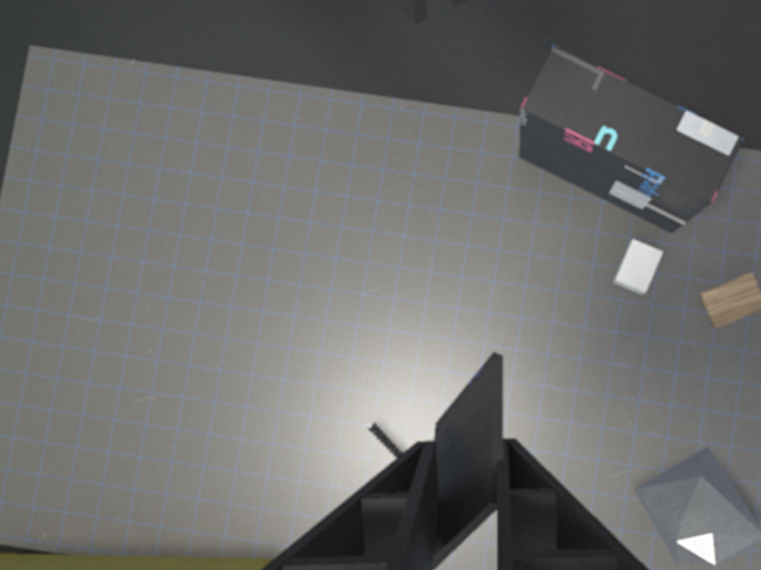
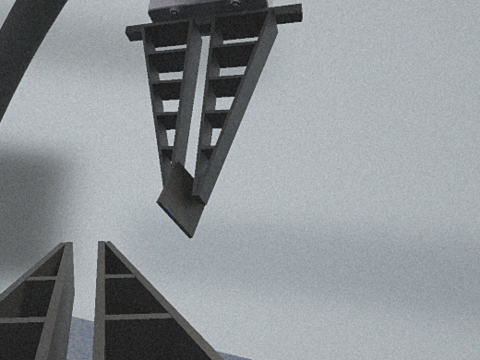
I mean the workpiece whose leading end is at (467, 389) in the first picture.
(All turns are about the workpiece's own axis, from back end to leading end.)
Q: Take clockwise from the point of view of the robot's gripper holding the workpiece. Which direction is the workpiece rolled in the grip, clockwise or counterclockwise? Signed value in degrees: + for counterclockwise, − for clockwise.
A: -31
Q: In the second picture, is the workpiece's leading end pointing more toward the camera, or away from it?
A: Toward
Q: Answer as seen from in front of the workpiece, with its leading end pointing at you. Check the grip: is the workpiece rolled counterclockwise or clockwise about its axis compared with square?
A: Counterclockwise
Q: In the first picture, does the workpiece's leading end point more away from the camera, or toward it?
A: Away
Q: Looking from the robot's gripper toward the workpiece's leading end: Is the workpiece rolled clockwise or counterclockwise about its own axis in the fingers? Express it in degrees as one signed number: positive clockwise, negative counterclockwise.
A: 31
